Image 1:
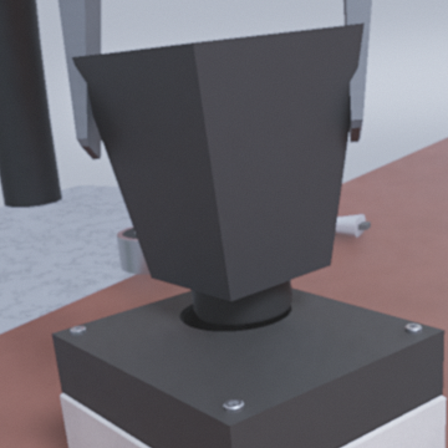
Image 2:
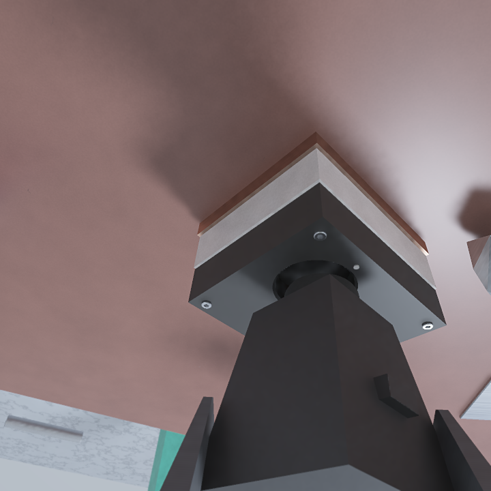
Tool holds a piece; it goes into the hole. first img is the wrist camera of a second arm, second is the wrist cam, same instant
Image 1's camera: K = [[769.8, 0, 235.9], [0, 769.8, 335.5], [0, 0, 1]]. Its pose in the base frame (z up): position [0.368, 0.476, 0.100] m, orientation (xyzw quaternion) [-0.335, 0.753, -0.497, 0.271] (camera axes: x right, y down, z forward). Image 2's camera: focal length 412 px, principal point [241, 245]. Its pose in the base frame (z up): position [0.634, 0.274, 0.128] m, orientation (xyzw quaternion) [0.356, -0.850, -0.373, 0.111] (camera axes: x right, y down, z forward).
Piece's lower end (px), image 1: [243, 307]
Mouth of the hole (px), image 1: [235, 311]
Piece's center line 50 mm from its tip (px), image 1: [223, 126]
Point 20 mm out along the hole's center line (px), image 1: [230, 243]
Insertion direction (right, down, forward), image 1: [0.08, 0.93, 0.36]
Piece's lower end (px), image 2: [321, 295]
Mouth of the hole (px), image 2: [314, 288]
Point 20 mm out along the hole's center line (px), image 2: [317, 333]
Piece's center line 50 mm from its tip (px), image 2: [325, 429]
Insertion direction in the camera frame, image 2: [0.08, -0.71, 0.70]
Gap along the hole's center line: 1.7 mm
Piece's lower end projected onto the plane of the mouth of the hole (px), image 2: [320, 292]
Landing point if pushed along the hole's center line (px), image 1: [244, 313]

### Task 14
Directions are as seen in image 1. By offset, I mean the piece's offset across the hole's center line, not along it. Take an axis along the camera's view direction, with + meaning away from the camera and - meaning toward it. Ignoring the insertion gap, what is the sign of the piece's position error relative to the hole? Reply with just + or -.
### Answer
-

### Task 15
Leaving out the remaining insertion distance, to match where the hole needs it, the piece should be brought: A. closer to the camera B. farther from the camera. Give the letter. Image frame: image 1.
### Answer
B

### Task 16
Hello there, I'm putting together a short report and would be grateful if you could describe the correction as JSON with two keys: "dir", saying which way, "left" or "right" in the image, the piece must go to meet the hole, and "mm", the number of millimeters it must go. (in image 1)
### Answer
{"dir": "left", "mm": 2.3}

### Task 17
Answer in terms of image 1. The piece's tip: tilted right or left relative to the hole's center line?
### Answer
Right

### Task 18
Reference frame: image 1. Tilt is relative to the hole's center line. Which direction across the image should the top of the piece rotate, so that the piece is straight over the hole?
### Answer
Right
